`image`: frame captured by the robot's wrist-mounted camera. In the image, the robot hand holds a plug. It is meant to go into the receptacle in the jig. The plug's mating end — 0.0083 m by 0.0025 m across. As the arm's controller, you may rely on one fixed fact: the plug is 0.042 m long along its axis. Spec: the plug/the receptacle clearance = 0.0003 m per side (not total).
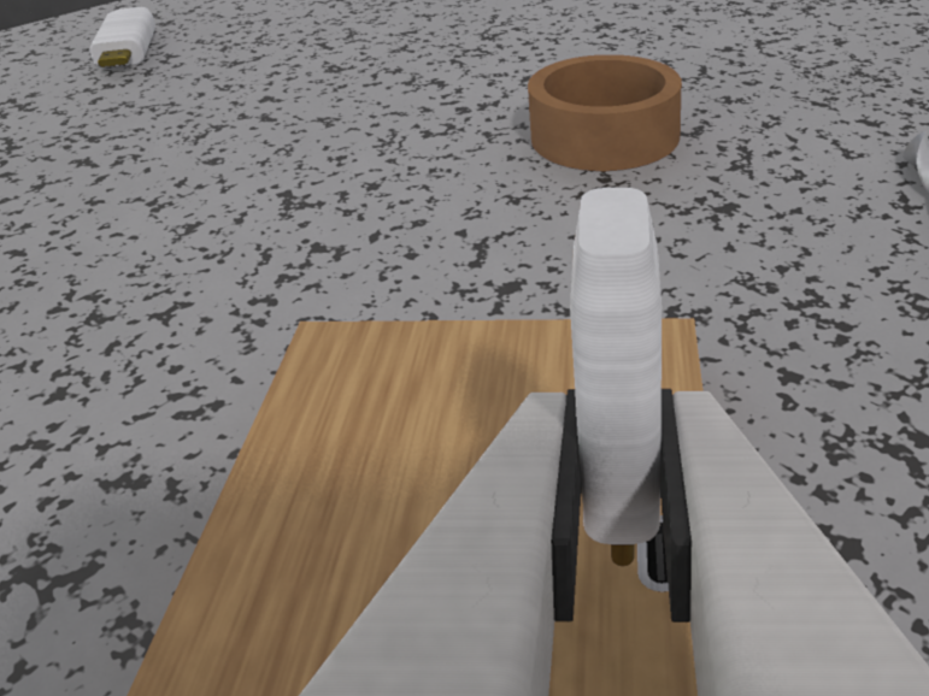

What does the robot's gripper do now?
Tilt the plug's top 3° away from the camera, pivoting on its bottom. Shift the plug 4.2 mm right and 2.1 mm away from the camera. Then slide it straight in.
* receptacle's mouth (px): [660, 551]
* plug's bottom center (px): [622, 536]
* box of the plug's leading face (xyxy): [611, 506, 634, 567]
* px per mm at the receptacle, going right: 8.8
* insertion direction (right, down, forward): [0.03, 0.84, 0.53]
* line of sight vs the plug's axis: 38°
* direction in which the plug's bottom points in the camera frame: [0.05, 0.82, 0.58]
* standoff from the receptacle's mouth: 4.9 mm
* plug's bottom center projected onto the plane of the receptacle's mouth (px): [622, 566]
